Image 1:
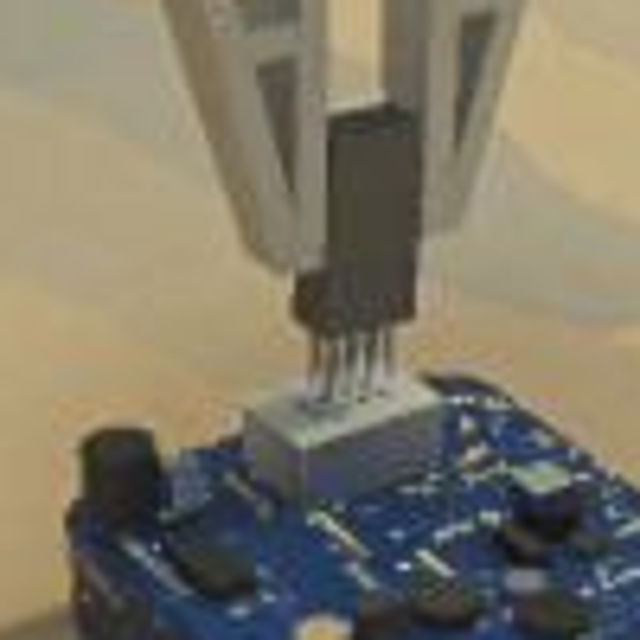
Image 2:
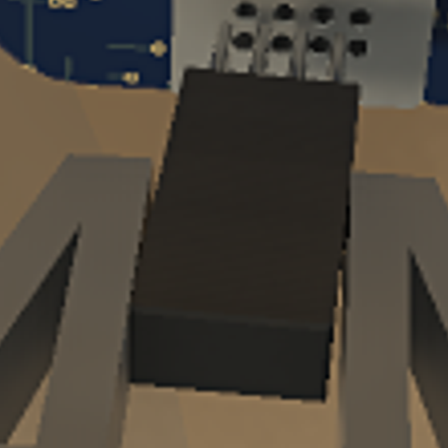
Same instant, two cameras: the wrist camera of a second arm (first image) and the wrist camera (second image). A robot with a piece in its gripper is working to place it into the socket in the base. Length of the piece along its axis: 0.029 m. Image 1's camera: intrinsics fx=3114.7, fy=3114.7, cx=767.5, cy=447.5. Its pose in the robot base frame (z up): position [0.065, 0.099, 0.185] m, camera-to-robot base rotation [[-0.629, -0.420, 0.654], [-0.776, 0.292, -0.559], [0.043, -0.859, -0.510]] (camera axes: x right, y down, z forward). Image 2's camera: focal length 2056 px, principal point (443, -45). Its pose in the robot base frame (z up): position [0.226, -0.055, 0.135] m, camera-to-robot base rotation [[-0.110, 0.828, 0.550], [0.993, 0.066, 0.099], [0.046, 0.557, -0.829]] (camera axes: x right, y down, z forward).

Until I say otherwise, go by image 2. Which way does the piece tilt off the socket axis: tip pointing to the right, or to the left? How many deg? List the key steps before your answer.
Tip at (281, 47)
20 mm back along its center line: (247, 246)
If it were straight, that would be at (275, 248)
The difference has a component of 27.7 px to the left
At about 17.07 px/mm, that's 27.7 / 17.07 = 1.6 mm
Its rear end leans asin(1.6 / 20) = 5° that way, so its tip points to the right
=> 5° right
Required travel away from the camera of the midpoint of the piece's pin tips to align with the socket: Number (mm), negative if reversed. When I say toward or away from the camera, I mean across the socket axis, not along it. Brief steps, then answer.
Image 2: tip at (281, 47), socket at (302, 30)
Image 1: tip at (350, 380), socket at (341, 399)
Let g be the gap along the axis, d the offset away from image 2's camera, and s the offset to the right in image 2
s ≈ -1.4 mm
In image 2 it looks 1.2 mm out along the axis: 0.59 g + 0.81 d + 0.01 s = 1.2
In image 1 it looks 2.0 mm out along the axis: 0.87 g + 0.41 d - 0.28 s = 2.0
Solving: g = 1.7 mm, d = 0.2 mm
=> -0.2
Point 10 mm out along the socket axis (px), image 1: (339, 314)
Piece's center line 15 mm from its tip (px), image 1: (357, 249)
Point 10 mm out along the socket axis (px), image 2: (301, 122)
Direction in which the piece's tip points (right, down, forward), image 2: [0.03, -0.55, 0.83]
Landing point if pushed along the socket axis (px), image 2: (282, 33)
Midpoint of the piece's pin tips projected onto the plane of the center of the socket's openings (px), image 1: (351, 394)
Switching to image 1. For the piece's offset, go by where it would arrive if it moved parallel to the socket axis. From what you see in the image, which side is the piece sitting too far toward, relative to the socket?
The right
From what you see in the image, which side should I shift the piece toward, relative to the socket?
The left
